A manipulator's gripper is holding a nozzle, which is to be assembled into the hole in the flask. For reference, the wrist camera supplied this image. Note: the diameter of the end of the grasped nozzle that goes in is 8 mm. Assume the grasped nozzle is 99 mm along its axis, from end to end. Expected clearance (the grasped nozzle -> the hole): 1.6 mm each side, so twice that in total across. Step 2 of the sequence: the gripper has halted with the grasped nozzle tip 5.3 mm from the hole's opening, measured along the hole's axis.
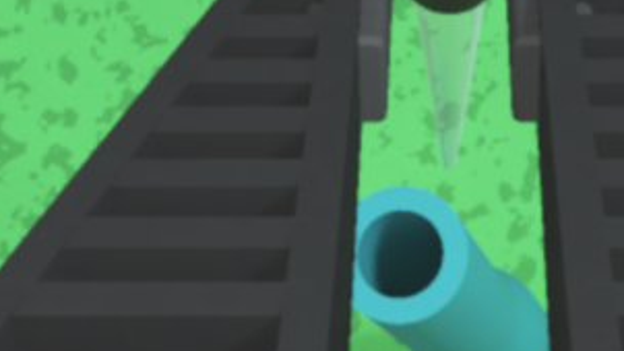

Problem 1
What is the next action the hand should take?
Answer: Swing the nozzle's tail end 8 degrees left and 7 degrees down in the image, pivoting on its leading end. Move the nozzle 7.1 mm left and 10.3 mm down in the image. Then slide it straight in.

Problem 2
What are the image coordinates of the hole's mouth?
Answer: (400, 253)

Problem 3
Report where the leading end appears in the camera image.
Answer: (449, 163)

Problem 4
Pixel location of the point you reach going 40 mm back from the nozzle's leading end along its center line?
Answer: (449, 34)

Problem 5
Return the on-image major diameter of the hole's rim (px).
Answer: 89 px

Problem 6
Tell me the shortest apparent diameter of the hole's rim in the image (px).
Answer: 85 px

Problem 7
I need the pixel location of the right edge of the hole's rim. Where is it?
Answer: (443, 252)

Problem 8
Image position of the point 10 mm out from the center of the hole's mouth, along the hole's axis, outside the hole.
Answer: (386, 239)

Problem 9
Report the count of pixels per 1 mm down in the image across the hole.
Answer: 7.8

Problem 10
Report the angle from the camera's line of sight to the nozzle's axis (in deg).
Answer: 20 degrees

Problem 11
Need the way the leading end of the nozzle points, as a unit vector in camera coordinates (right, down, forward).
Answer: [0.00, 0.48, 0.88]

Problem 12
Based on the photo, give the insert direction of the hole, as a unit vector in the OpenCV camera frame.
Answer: [0.14, 0.36, 0.92]

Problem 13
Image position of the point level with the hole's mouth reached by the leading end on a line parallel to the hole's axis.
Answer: (455, 172)

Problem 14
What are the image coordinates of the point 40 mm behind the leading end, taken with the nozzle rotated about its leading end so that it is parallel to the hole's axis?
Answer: (395, 79)
